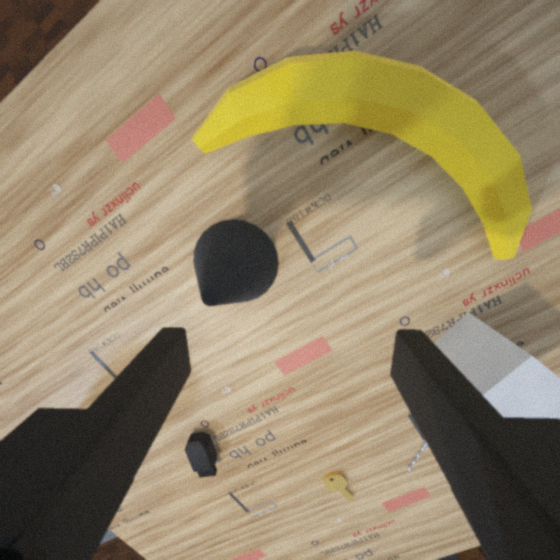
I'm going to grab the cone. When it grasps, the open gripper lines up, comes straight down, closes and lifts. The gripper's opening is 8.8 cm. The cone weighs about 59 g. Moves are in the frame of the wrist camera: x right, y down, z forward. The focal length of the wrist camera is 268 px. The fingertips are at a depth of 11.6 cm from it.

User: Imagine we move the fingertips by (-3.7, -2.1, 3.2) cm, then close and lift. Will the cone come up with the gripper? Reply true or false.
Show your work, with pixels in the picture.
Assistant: Open fingertips: (142, 298) and (300, 299)
Their height above the table: 4.0 cm
Way in: clear.
The fingers overlap it by 2.3 cm from their tips.
Width at the pads: 2.6 cm
Once gripped, the pads press on it about 20° from head-on.
Weight: about 59 g
Center of mass: (230, 270), 0.5 cm horizontally from the middle of where it's gripped
The pads can hold that.
Answer: true

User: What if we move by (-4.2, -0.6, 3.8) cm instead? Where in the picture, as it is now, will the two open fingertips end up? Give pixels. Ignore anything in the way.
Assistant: (137, 324) and (290, 325)

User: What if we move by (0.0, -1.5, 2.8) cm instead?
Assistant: (206, 310) and (370, 311)

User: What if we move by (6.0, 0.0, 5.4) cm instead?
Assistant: (312, 328) and (452, 330)
